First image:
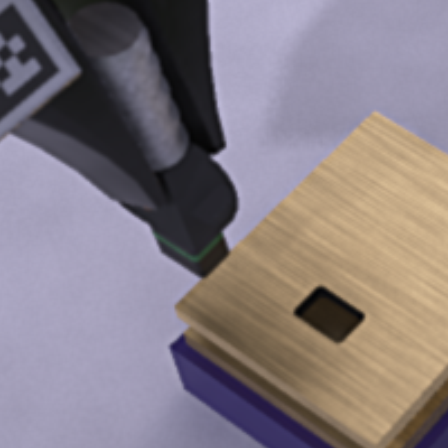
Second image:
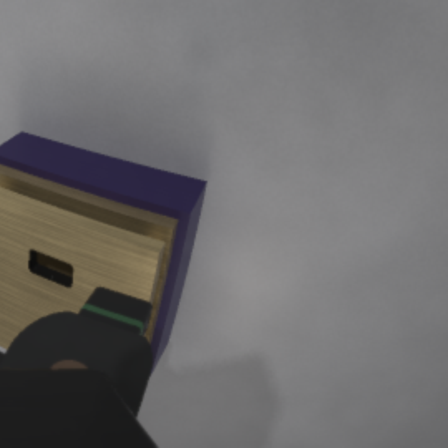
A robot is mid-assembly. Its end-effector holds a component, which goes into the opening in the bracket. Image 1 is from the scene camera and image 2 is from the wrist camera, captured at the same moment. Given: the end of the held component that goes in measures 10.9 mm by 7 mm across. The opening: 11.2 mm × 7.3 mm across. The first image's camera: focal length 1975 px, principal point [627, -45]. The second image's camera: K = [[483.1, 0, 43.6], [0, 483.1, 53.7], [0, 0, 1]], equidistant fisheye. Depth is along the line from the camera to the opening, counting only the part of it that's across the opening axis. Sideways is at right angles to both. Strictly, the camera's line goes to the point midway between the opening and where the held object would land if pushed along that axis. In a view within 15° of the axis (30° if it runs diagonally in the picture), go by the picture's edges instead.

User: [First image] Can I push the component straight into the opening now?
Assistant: Not yet. Tilt the component's tail end 3° right, pivoting on its leading end. Move the component 18.4 mm right and 12.7 mm to the near side. Then push it straight in.

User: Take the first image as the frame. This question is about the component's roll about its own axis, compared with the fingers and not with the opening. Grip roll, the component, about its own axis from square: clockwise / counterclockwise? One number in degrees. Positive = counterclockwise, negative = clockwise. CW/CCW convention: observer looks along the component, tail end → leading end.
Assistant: 0
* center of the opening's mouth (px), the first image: [329, 314]
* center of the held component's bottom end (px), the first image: [196, 252]
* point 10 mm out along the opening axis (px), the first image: [321, 281]
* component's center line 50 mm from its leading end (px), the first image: [116, 61]
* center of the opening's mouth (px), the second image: [50, 268]
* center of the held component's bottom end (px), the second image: [122, 307]
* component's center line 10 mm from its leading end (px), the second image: [100, 343]
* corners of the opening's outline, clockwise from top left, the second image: [28, 247], [74, 265], [72, 289], [28, 271]
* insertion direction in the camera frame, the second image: [0.52, -0.23, 0.82]
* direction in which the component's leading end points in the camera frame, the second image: [0.47, -0.21, 0.85]
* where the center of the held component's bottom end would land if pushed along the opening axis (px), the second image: [144, 272]
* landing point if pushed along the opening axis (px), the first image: [207, 288]
